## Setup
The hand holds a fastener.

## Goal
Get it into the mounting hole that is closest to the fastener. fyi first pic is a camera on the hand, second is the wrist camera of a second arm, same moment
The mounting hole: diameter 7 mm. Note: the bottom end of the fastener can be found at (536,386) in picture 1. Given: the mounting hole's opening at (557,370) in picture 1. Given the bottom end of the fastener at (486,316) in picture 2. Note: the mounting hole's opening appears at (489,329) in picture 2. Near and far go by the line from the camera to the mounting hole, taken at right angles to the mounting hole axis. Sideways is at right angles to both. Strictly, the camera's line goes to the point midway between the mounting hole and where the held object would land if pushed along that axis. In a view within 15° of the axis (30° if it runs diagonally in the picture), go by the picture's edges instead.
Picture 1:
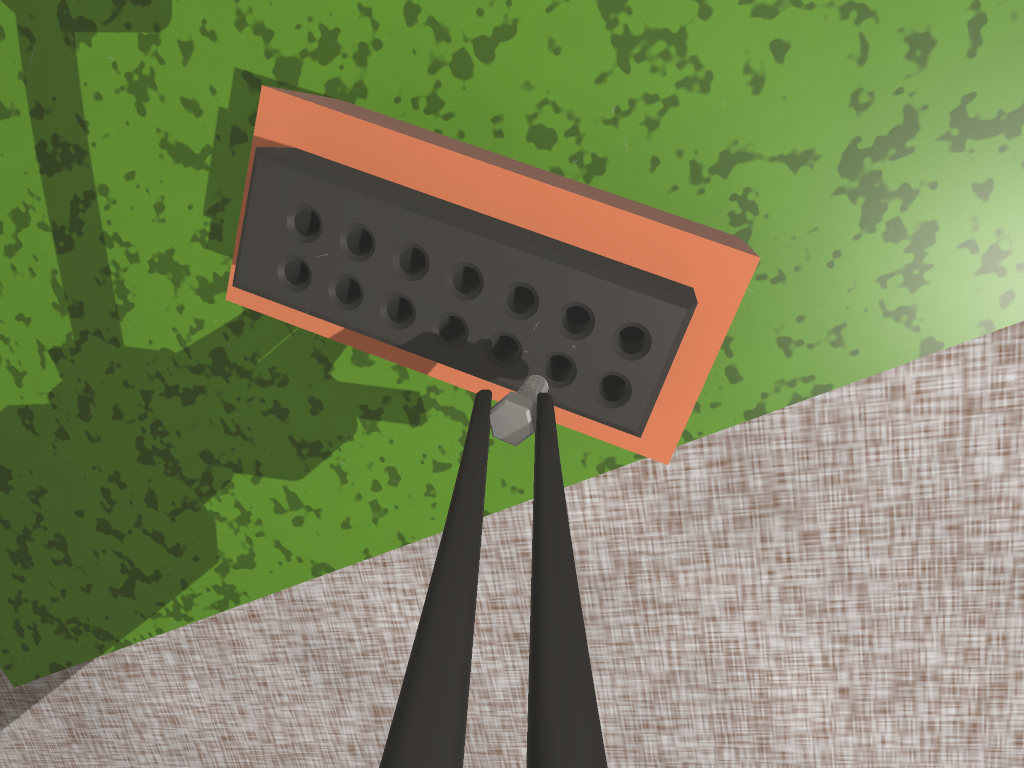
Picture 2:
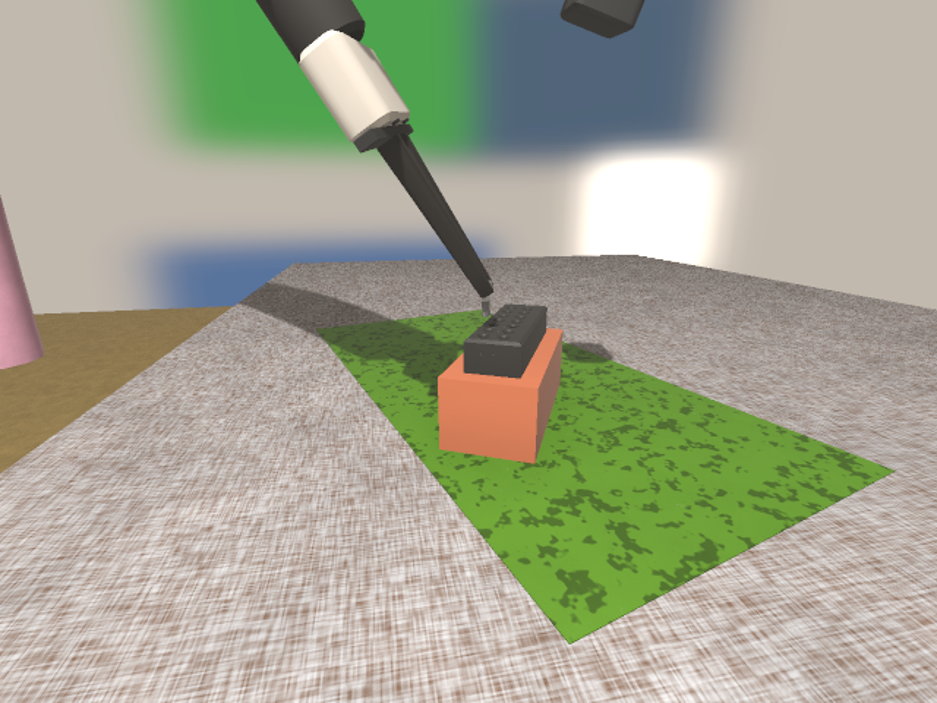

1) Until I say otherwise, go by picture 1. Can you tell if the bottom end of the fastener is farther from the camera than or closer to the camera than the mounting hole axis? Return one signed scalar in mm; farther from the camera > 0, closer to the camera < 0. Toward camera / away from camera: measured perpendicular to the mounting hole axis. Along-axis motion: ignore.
3.1
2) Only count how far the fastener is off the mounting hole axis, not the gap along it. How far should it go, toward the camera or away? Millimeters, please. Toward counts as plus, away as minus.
+3.1 mm
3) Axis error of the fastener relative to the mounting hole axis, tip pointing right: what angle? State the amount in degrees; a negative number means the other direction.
3.6
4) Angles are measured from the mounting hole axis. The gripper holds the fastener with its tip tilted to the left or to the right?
The tip is tilted to the right.
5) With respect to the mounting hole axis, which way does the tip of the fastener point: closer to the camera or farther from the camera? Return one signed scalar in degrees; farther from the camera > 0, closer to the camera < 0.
-4.5
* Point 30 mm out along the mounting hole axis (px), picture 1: (539,411)
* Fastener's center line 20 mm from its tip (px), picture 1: (514,418)
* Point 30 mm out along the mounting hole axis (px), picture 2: (489,285)
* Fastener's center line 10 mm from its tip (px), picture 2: (485,301)
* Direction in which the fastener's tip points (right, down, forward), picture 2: [0.05, 0.98, 0.22]
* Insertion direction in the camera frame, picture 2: [0.00, 0.95, 0.30]
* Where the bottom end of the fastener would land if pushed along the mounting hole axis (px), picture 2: (486,328)
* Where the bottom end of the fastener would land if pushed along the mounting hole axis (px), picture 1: (542,375)
